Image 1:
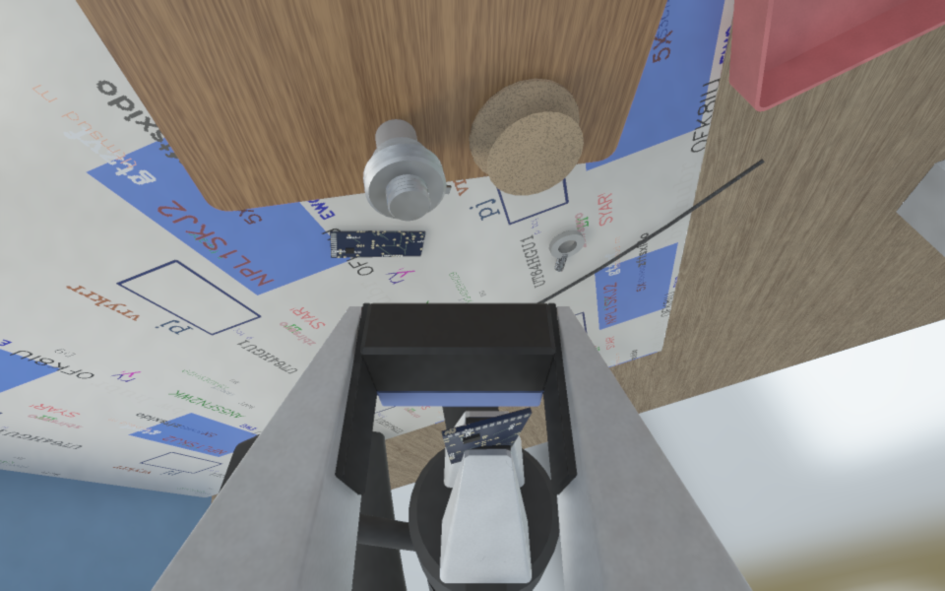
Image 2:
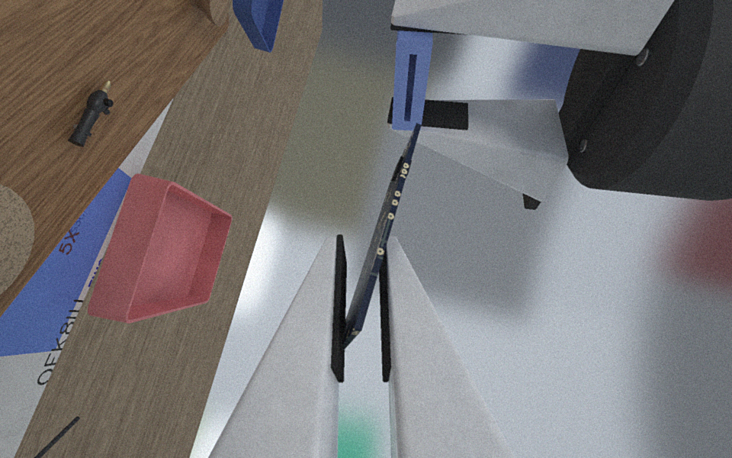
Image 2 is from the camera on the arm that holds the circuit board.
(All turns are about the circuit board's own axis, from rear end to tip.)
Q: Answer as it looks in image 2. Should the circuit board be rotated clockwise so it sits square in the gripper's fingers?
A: No
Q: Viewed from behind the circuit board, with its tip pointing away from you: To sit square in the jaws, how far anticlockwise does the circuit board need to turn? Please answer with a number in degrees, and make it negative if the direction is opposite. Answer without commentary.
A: +14.9
